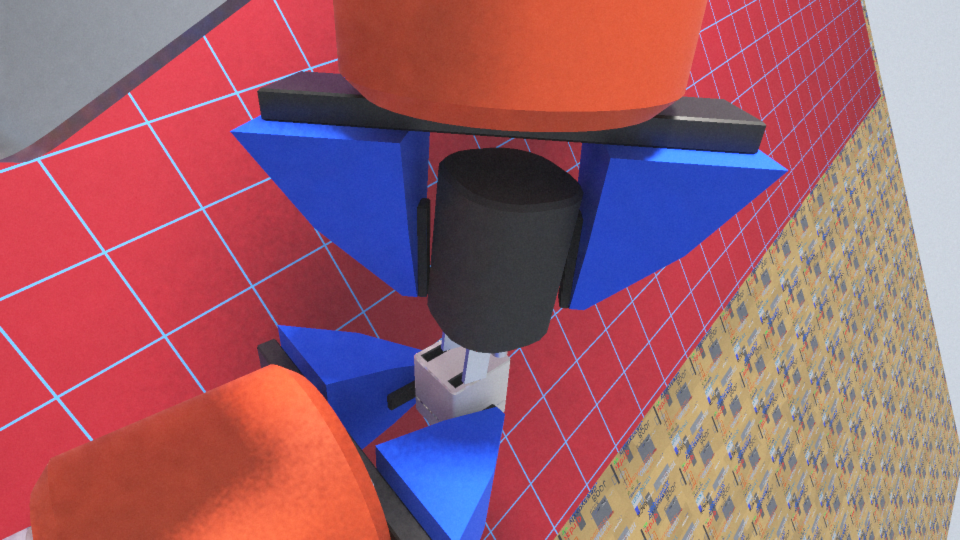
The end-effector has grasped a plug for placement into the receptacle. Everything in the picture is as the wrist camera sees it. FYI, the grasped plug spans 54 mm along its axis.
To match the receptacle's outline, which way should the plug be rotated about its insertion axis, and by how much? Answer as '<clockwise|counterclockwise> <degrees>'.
counterclockwise 13
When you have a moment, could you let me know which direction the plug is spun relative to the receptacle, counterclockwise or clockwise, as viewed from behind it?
Clockwise
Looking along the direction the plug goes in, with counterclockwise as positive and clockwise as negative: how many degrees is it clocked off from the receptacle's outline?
-13°
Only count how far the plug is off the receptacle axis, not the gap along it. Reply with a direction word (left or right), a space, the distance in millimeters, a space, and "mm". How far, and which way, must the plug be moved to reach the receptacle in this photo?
left 5 mm
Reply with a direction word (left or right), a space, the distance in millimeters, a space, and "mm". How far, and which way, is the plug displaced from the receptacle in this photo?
right 5 mm
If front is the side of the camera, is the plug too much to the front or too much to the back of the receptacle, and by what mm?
Too much to the front, 9 mm.
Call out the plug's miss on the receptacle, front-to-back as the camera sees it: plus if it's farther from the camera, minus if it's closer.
-9 mm
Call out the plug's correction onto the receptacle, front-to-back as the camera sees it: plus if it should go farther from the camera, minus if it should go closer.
+9 mm
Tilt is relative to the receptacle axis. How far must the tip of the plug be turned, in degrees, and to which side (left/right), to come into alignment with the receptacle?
4 degrees, right
